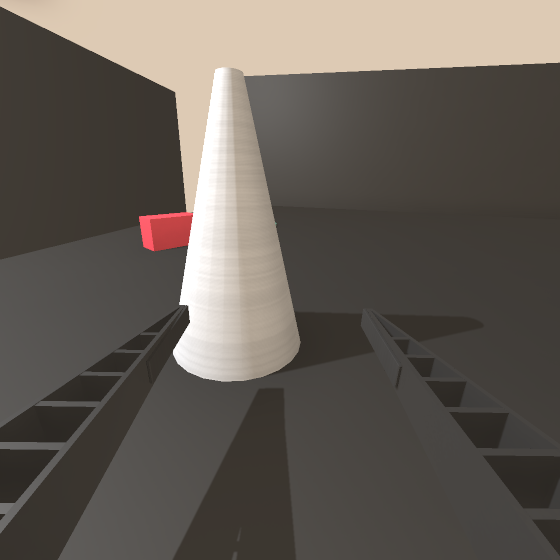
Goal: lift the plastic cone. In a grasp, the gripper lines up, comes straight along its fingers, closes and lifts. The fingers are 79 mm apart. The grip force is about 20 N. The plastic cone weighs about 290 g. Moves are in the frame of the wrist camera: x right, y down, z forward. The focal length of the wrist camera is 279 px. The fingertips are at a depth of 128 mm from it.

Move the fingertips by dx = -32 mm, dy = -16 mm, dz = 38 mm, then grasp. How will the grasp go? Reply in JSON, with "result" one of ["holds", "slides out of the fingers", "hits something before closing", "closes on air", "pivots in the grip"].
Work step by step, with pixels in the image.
Open fingertips: (156, 278) and (289, 281)
Their height above the table: 45 mm
Way in: clear.
The fingers overlap it by 25 mm from their tips.
Width at the pads: 61 mm
Once gripped, the pads press on it about 20° from head-on.
Weight: about 290 g
Center of mass: (236, 277)
The pads can hold that.
Answer: {"result": "holds"}

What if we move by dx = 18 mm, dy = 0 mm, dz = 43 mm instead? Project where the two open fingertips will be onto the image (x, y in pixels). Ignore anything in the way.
(242, 305) and (371, 307)

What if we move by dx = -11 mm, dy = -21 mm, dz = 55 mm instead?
(200, 272) and (321, 274)
